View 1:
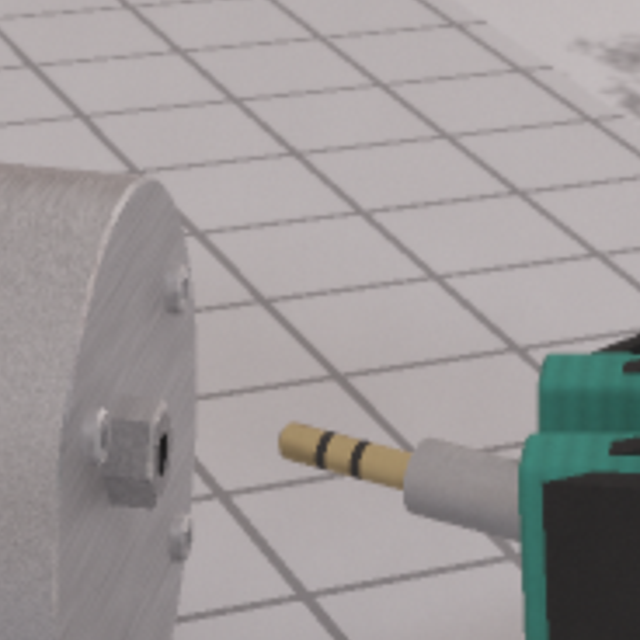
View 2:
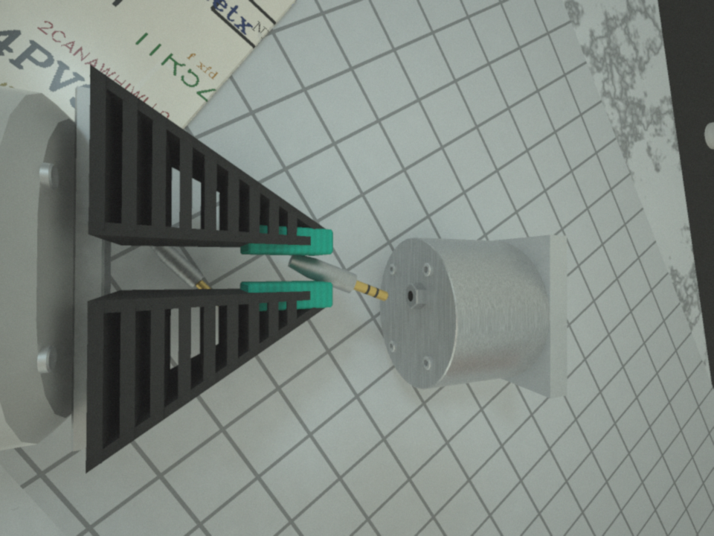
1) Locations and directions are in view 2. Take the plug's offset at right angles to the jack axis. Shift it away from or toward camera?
Away
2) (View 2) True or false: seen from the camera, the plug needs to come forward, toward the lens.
False
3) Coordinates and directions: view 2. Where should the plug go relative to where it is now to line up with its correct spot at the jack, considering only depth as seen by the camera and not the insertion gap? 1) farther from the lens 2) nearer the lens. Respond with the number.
1
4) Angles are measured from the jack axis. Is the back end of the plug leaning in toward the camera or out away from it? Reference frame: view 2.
toward
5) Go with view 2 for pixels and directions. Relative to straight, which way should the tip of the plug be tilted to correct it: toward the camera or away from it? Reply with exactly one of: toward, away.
toward
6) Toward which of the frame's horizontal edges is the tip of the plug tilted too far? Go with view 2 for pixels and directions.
Toward the bottom edge
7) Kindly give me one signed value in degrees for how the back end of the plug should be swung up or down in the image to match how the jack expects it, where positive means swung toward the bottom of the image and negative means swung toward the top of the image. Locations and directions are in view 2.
+20°
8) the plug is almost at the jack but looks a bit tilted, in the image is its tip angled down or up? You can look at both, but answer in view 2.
its tip is angled down.
